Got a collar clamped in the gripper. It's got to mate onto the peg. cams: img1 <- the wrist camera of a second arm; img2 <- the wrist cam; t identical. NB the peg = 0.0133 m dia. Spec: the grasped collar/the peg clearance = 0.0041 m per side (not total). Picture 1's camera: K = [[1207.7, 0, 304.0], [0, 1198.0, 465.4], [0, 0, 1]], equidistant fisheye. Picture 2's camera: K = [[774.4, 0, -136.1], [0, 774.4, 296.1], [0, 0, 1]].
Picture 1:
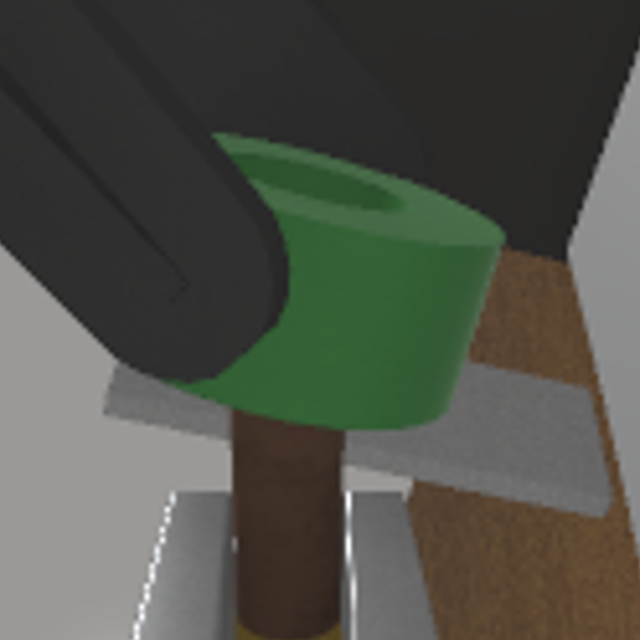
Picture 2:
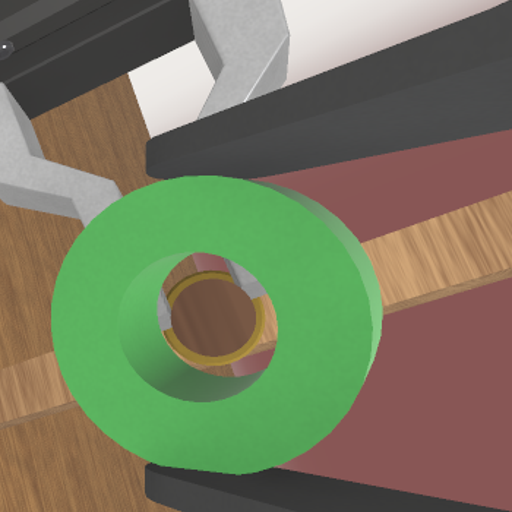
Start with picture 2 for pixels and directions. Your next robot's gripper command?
Swing the collar's back end 13° right and 7° up in the image, pivoting on its leading end. Then guide it straight on.
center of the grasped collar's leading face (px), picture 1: [268, 349]
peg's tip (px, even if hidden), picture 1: [287, 393]
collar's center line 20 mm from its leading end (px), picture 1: [314, 181]
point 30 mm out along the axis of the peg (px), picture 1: [286, 136]
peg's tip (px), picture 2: [212, 317]
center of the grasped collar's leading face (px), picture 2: [224, 311]
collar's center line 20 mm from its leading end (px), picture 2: [193, 327]
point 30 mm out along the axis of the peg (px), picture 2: [214, 317]
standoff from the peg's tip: 5.5 mm
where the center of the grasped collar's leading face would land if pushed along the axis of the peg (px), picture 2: [224, 311]
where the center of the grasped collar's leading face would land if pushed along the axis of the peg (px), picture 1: [269, 394]

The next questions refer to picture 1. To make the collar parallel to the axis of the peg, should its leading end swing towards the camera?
no

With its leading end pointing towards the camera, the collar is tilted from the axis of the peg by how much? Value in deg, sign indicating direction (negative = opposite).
2

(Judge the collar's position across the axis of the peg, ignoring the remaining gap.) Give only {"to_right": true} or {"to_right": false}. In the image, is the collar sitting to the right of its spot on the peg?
{"to_right": false}

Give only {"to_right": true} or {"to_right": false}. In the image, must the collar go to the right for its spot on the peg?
{"to_right": true}
